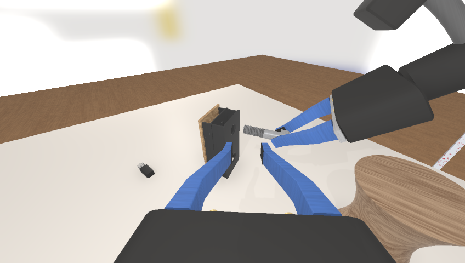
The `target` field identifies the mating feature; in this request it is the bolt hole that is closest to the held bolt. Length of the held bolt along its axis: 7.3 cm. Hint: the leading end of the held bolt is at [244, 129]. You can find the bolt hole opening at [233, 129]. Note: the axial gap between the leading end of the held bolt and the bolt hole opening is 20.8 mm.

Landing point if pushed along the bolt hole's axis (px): [233, 126]
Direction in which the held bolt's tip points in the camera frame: [-0.92, -0.22, 0.34]
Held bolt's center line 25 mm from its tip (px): [258, 132]
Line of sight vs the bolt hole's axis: 70 degrees
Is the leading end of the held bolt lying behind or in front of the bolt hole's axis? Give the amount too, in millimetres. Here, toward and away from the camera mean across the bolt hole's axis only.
Hard to tell from this view: probably between 12.0 mm in front and 10.0 mm behind. I'd look again from closer, or from another side.
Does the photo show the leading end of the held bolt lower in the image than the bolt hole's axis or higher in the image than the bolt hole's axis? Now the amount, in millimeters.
4.8 mm higher
